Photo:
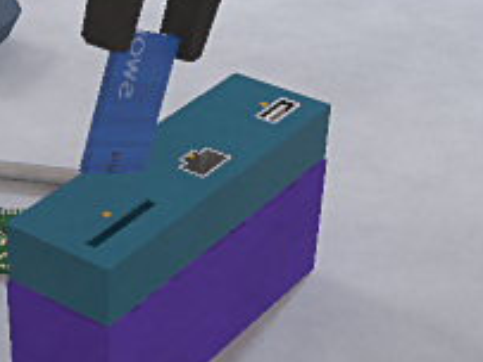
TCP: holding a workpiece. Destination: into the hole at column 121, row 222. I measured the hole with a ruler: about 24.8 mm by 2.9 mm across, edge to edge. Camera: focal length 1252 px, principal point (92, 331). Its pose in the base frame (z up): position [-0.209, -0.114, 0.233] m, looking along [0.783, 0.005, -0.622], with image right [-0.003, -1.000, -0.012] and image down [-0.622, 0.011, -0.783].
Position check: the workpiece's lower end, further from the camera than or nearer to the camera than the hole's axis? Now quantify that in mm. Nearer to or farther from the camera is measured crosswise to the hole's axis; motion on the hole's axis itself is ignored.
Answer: nearer, 16.1 mm
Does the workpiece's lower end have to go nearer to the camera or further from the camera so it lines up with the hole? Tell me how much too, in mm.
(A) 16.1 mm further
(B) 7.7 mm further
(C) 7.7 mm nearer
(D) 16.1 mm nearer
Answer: A
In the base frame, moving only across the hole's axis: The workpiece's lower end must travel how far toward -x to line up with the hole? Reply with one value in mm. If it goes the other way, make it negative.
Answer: -16.1
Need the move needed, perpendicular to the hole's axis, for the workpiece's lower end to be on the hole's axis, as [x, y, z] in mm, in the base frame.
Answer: [16.1, -2.5, 0.0]
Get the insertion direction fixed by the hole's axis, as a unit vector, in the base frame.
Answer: [0.00, 0.00, -1.00]
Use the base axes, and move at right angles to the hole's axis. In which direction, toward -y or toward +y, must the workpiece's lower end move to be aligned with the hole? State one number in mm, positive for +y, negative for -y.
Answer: -2.5
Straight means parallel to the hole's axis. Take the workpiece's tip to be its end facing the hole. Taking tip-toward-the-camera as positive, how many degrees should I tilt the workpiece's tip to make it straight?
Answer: -21 degrees
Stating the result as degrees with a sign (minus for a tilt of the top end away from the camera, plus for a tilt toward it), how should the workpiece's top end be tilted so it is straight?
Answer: +21°
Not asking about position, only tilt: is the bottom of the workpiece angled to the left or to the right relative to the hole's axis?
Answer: left
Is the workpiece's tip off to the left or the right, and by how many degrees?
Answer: The left, 15°
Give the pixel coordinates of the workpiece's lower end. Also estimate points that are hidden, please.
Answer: (112, 172)
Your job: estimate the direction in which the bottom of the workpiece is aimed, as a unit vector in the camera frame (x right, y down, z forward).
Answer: [-0.25, 0.92, 0.30]
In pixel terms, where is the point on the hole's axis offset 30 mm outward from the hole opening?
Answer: (121, 114)
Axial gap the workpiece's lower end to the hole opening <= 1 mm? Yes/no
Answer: no
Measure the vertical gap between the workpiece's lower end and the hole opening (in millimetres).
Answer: 24.1 mm
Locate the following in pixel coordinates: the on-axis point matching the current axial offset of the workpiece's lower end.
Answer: (121, 136)
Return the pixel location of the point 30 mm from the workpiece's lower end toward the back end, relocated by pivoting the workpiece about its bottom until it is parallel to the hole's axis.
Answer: (111, 50)
